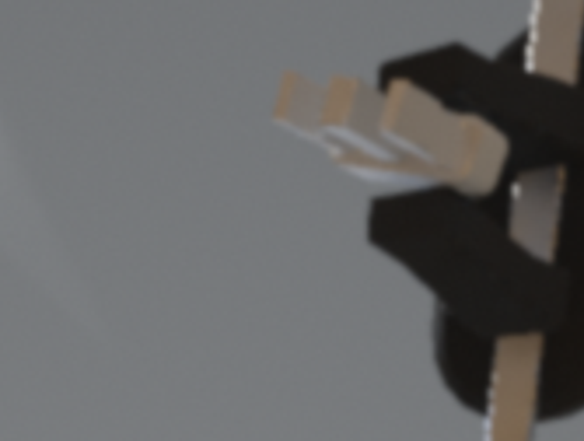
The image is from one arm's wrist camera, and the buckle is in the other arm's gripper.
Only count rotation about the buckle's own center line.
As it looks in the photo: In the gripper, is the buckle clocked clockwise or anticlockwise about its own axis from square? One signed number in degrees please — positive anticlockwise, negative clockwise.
-16
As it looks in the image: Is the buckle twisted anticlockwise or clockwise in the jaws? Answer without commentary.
clockwise
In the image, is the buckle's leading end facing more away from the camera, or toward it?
toward
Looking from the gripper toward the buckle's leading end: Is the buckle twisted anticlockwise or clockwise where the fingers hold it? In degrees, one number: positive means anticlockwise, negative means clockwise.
16
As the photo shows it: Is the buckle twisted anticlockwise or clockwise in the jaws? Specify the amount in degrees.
16 degrees clockwise
